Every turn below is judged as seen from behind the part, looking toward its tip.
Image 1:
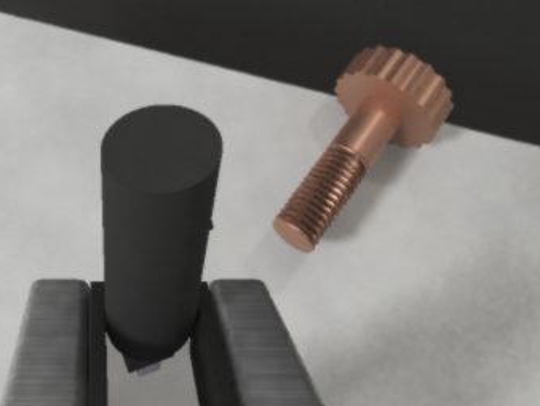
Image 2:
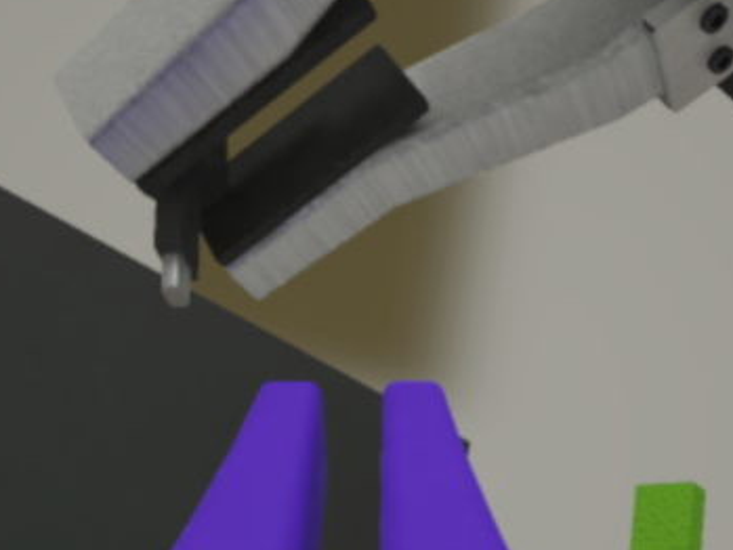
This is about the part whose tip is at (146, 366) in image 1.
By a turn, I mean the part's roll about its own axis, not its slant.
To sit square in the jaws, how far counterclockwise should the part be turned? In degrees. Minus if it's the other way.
-19
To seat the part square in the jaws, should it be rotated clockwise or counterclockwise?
Clockwise
